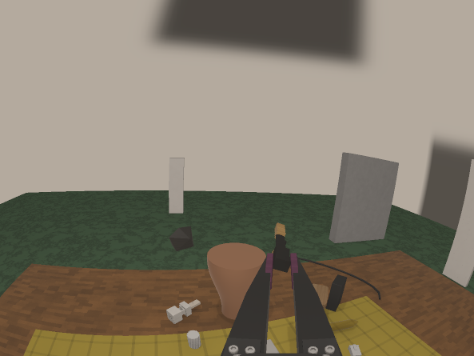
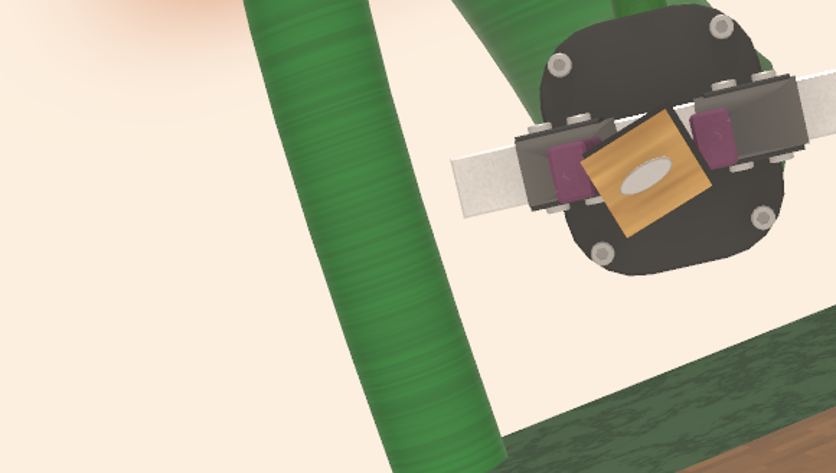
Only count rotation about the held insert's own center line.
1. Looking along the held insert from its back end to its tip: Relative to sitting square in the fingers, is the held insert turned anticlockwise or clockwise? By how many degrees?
19.0° clockwise
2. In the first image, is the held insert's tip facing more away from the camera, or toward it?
away
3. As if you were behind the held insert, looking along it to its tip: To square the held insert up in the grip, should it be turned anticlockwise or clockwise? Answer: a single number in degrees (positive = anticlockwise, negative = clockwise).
19.0
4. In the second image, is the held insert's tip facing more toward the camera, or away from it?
toward
